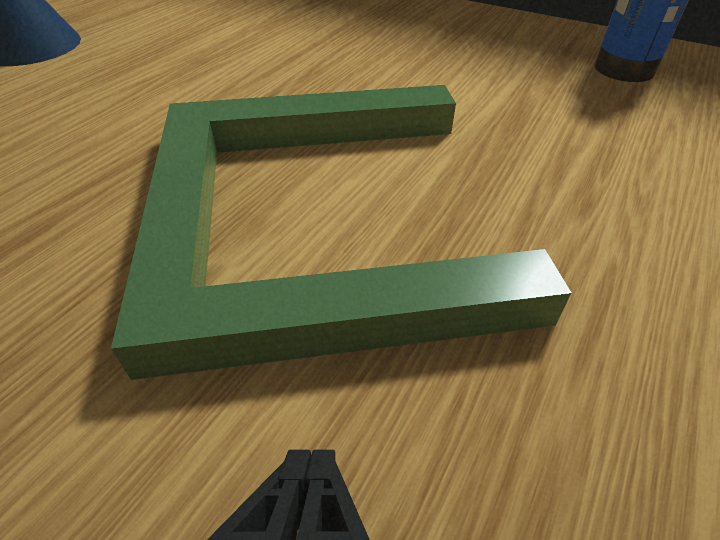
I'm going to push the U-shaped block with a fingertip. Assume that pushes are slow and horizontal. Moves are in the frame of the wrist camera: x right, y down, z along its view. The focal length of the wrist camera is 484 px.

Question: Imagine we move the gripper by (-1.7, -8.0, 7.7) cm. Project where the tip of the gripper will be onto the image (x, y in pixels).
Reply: (290, 220)

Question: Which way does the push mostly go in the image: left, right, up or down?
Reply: up

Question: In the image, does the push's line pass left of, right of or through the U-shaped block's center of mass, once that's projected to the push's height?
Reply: Through it

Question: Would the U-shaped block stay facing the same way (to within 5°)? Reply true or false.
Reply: true
